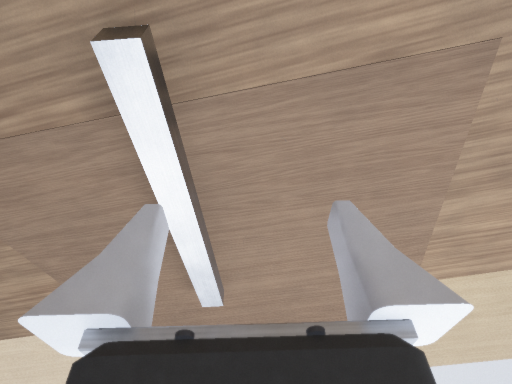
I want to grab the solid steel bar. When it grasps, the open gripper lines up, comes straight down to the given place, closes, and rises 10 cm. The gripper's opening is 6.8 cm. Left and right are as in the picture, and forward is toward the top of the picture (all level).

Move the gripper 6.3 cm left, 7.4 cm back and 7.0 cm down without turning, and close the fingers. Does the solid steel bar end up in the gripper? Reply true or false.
true
